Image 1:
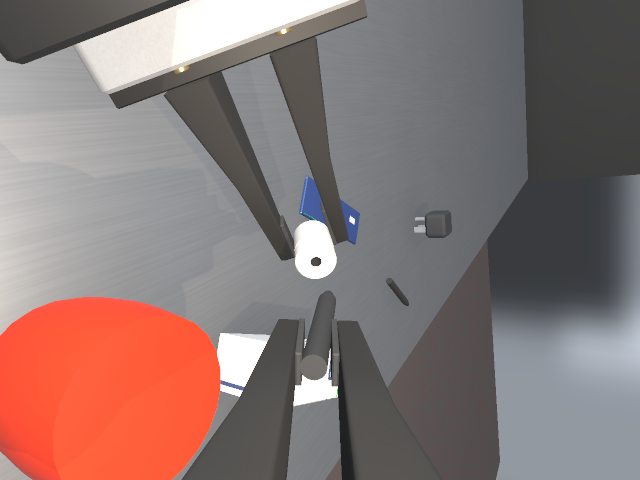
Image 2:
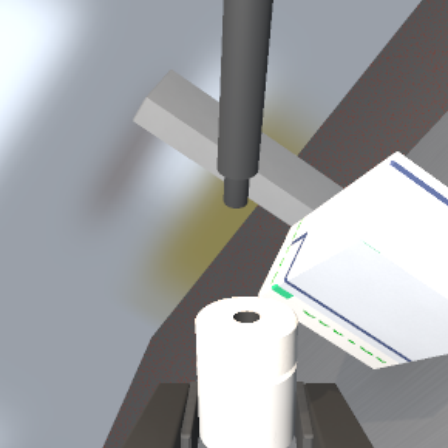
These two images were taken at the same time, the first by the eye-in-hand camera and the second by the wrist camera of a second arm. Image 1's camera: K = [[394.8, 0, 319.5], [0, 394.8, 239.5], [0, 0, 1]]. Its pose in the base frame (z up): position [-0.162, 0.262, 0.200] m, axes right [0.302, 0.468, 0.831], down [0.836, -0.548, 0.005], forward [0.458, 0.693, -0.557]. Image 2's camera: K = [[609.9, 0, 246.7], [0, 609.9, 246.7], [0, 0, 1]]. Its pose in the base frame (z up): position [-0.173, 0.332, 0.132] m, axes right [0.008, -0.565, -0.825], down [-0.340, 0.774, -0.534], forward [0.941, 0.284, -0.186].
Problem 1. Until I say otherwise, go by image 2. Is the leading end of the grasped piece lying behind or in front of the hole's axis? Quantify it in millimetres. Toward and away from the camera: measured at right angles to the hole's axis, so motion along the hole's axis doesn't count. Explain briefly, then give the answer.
Image 2: tip at [235, 201], hole at [246, 316]
Image 1: tip at [328, 295], hole at [316, 261]
Let g be the gap along the axis, d the offset away from image 2's camera, and s the offset to the right in image 2
s ≈ -1.7 mm
In image 2 it looks 19.1 mm out along the axis: 0.9 g + 0.44 d = 19.1
In image 1 it looks 13.3 mm out along the axis: 0.51 g + 0.84 d + 0.17 s = 13.3
Solving: g = 18.9 mm, d = 4.7 mm
Answer: 4.7 mm behind
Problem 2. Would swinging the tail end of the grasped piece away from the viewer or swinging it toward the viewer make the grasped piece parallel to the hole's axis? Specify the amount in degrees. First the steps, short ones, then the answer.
If it were straight, the grasped piece would be seen about 74° from end-on
It's seen about 55° from end-on
Its tail end leans 74 - 55 = 19° toward the viewer, so its tip points away from the viewer
Answer: 19° away
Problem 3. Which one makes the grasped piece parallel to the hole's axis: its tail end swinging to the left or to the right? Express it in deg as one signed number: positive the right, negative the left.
-4
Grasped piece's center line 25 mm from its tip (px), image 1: [323, 319]
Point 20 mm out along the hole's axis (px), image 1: [320, 288]
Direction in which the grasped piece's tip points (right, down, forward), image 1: [0.08, -0.17, 0.98]
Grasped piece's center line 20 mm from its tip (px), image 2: [242, 89]
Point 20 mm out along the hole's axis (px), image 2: [246, 203]
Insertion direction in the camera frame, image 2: [0.00, 0.94, 0.34]
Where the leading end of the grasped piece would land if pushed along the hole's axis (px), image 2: [236, 305]
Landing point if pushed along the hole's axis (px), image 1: [323, 269]
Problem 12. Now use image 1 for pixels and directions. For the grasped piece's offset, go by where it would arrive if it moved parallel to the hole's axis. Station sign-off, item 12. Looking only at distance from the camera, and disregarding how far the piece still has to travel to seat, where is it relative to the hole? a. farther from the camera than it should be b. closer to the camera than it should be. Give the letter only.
a
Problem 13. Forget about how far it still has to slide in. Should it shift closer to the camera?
Yes
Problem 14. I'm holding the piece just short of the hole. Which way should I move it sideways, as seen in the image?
Left.
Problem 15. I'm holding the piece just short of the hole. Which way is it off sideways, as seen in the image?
Right.
